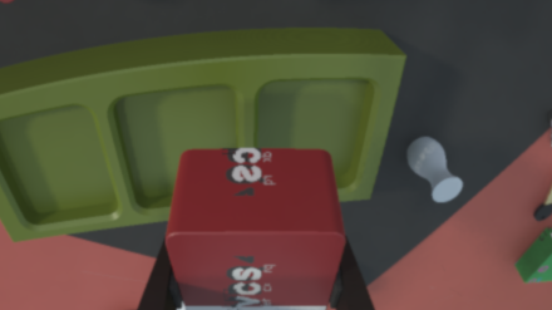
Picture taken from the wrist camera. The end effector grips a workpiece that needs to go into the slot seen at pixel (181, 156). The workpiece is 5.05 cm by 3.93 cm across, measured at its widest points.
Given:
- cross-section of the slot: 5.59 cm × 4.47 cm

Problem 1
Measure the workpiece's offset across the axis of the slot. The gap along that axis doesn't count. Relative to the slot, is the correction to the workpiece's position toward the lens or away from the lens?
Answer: Away from the lens
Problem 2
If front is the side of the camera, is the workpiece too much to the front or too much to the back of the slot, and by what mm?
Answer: Too much to the front, 9.1 mm.
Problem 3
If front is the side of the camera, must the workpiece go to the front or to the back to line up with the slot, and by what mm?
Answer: To the back, 9.1 mm.
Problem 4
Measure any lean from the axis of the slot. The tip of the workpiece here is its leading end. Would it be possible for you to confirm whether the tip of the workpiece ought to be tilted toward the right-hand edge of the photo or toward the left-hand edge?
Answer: It ought to be tilted toward the left-hand edge.
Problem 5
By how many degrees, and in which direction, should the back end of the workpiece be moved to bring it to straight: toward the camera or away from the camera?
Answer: 2°, toward the camera
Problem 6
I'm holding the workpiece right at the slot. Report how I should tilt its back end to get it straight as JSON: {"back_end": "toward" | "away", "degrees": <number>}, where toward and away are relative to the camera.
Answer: {"back_end": "toward", "degrees": 2}
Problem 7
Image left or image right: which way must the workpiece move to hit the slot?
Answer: Image left
